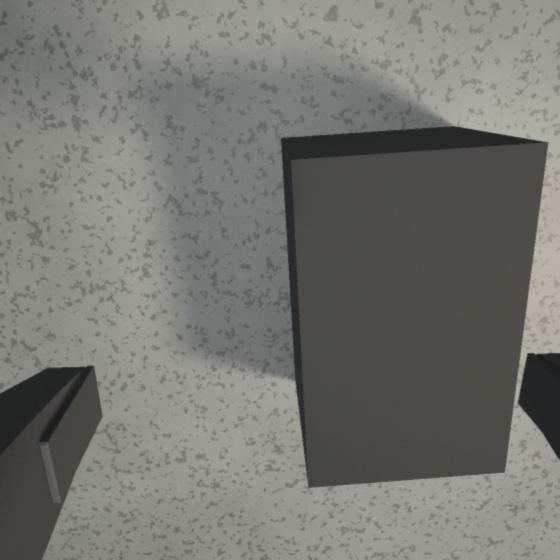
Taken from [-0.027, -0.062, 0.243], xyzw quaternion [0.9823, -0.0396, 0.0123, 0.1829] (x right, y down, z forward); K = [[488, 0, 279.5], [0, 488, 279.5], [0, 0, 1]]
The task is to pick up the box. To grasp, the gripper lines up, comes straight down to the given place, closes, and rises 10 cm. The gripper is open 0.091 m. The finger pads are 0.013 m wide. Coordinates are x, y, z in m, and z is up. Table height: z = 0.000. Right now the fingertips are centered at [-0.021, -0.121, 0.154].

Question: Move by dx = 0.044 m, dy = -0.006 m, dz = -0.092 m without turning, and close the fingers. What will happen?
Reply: It's held firmly, and lifts cleanly.

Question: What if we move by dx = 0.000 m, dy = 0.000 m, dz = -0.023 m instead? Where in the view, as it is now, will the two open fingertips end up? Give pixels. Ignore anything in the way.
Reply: [126, 339] and [477, 330]

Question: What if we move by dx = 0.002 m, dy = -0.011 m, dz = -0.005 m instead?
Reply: [124, 418] and [512, 405]
